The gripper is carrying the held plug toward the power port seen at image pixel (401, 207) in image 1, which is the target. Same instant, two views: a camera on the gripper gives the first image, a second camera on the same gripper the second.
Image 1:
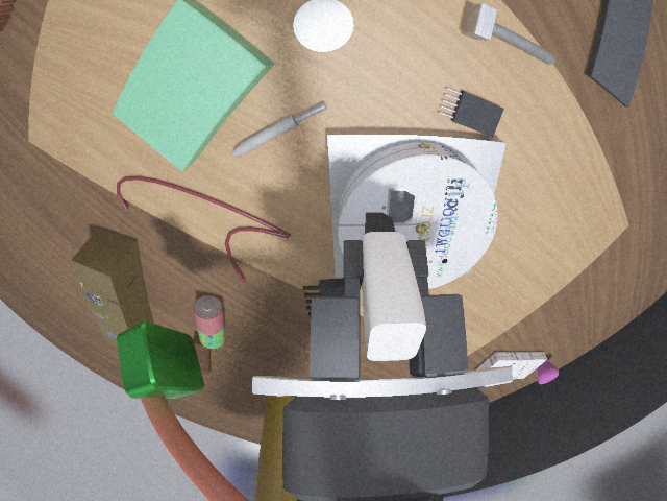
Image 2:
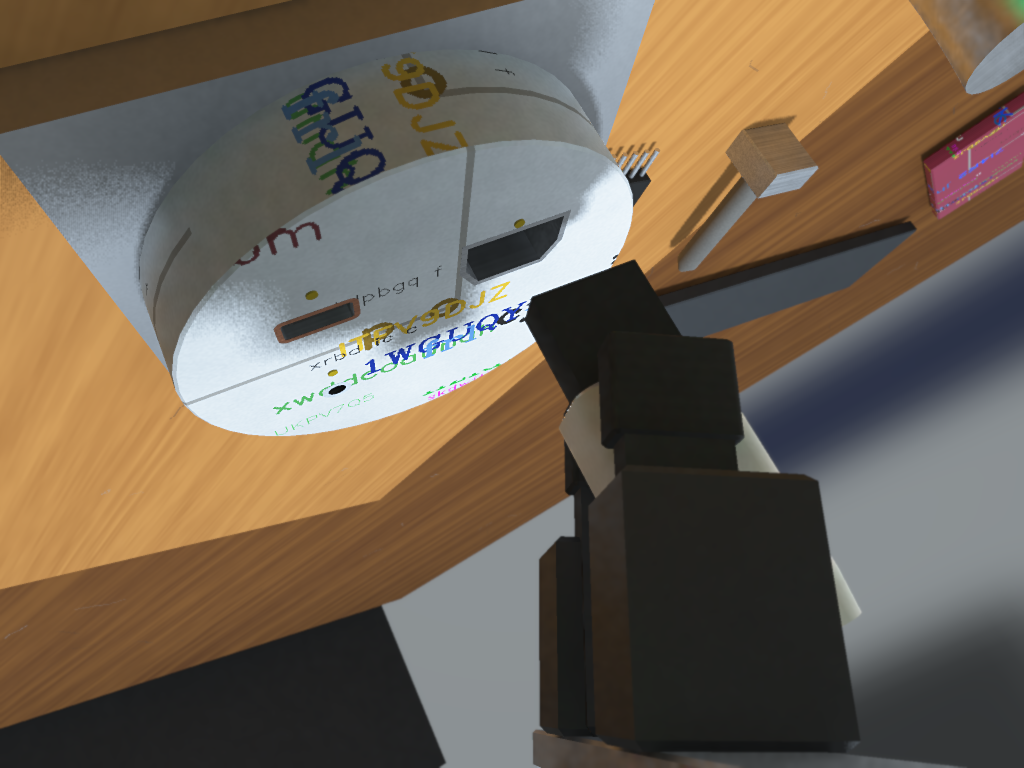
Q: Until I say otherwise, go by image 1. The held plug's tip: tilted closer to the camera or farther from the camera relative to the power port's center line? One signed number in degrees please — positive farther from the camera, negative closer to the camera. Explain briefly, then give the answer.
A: Tip at [377, 229]
50 mm back along its center line: [392, 321]
If it were straight, that would be at [392, 321]
The difference has a component of 0.0 px closer to the camera
At about 1.83 px/mm, that's 0.0 / 1.83 = 0.0 mm
Its rear end leans asin(0.0 / 50) = 0° that way
Final answer: 0
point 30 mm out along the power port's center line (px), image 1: [413, 244]
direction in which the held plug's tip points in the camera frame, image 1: [0.02, -0.64, 0.77]
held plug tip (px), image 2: [575, 296]
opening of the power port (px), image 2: [512, 251]
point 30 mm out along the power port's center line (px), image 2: [590, 390]
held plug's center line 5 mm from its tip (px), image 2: [590, 322]
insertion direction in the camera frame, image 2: [-0.44, -0.85, 0.30]
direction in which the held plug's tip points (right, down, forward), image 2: [-0.44, -0.85, 0.30]
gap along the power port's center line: 18.8 mm
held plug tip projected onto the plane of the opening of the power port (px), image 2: [522, 204]
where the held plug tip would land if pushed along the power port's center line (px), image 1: [373, 207]
